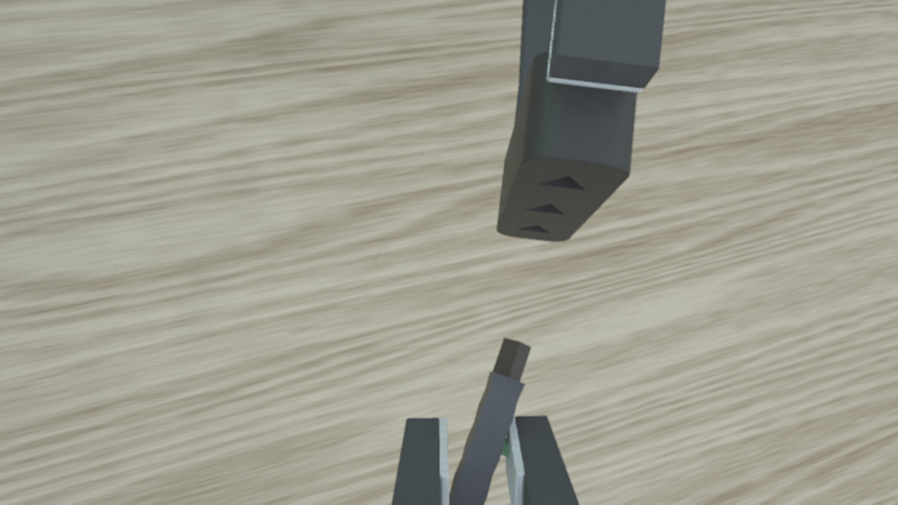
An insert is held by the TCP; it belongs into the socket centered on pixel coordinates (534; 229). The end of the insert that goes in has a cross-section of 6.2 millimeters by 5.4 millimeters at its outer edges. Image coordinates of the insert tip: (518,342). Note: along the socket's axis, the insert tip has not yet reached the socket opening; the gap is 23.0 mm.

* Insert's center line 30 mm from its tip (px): (471,480)
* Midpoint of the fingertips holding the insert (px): (476,442)
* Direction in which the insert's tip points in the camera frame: [0.34, -0.93, 0.15]
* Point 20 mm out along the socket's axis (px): (524,326)
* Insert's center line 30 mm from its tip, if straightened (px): (502,488)
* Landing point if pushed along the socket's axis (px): (530,236)

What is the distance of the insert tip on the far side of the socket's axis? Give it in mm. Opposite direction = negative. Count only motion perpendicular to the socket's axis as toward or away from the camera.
7.0

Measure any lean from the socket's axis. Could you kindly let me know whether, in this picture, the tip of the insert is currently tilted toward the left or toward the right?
The tip is tilted toward the right.

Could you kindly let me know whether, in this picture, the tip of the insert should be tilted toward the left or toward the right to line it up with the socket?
The tip should be tilted toward the left.
